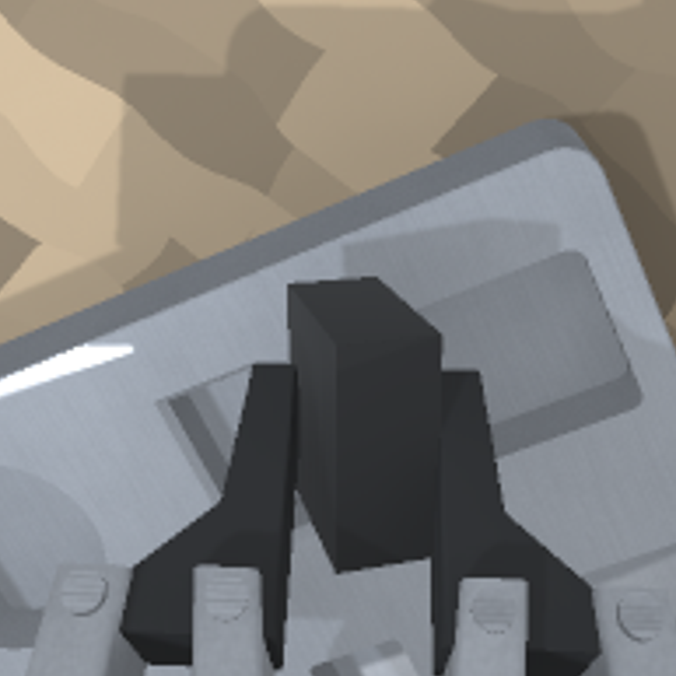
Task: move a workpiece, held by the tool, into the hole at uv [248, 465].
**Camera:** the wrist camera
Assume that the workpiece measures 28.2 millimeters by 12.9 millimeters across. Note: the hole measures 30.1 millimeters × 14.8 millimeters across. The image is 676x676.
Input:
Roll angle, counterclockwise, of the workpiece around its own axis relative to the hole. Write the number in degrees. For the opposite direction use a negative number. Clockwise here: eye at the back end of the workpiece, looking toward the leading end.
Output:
-26

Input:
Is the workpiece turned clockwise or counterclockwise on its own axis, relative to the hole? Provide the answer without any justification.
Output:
Clockwise

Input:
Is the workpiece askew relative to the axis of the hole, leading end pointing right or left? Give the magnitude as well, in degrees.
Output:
Left, 17°

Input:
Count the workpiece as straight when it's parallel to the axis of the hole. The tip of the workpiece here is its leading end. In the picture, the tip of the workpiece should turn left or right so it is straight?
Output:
right

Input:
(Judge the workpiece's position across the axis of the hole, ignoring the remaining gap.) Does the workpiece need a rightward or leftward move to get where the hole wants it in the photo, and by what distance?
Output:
Leftward, 10.3 mm

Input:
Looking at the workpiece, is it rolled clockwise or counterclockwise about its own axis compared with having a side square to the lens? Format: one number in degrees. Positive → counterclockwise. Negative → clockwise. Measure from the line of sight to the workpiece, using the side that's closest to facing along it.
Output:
-33

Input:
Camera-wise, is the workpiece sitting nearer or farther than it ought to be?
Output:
nearer

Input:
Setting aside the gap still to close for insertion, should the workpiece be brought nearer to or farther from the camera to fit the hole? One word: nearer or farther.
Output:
farther

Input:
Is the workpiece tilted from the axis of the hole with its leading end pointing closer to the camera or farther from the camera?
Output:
Farther
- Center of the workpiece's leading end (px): (332, 375)
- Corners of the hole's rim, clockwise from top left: (165, 405), (247, 373), (327, 522), (248, 551)
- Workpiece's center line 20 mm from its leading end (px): (376, 437)
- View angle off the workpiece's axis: 27°
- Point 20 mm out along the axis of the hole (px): (228, 549)
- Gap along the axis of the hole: 12.7 mm
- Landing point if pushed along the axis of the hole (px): (336, 333)
